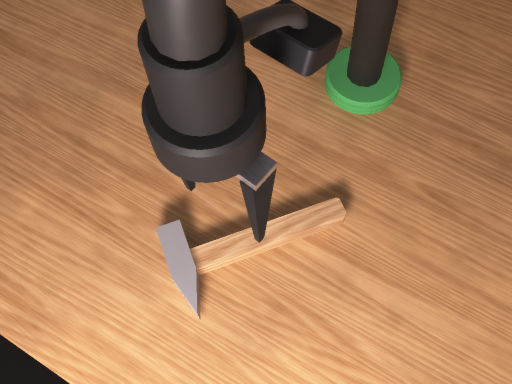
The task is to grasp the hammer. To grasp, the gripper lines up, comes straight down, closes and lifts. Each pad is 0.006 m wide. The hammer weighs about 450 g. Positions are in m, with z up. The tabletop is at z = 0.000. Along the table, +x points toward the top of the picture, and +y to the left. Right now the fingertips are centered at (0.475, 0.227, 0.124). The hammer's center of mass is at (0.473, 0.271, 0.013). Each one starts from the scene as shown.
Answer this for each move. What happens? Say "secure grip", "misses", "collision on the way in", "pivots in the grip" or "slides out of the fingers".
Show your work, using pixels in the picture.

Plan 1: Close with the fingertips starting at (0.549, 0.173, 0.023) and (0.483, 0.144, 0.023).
Open fingertips: (284, 187) and (313, 245)
Their height above the table: 0.023 m
Way in: clear.
Between the pads: nothing. They close 0.004 m short of it.
Answer: misses

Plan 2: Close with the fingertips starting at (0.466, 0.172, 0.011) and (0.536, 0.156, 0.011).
Open fingertips: (286, 265) and (299, 202)
Their height above the table: 0.011 m
Way in: clear.
The fingers overlap it by 0.009 m from their tips.
Width at the pads: 0.030 m
Once gripped, the pads press on it about 30° from head-on.
Weight: about 450 g
Center of mass: (189, 259), 0.116 m horizontally from the middle of where it's gripped
That's more twist than the pads can resist.
Answer: pivots in the grip
